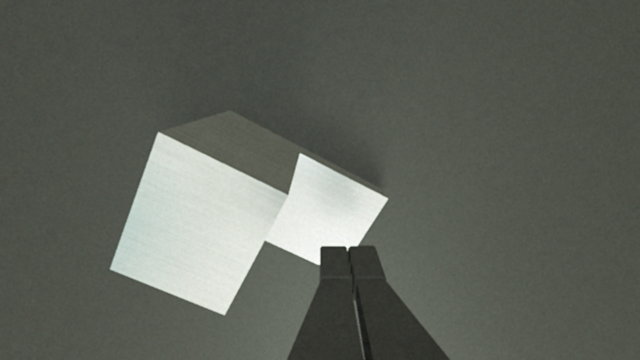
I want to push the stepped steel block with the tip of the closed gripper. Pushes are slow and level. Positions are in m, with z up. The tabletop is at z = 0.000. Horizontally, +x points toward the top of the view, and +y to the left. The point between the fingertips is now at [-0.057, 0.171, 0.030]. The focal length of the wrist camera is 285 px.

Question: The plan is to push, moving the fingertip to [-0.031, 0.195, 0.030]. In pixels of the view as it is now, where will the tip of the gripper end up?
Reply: [272, 184]

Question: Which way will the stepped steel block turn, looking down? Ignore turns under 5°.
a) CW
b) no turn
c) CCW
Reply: c
